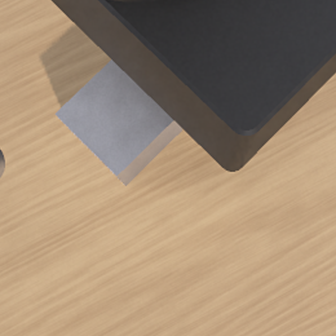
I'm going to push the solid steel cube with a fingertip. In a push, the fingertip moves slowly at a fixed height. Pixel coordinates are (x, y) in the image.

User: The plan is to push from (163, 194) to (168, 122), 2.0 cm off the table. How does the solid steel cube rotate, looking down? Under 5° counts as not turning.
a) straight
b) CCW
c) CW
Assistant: b
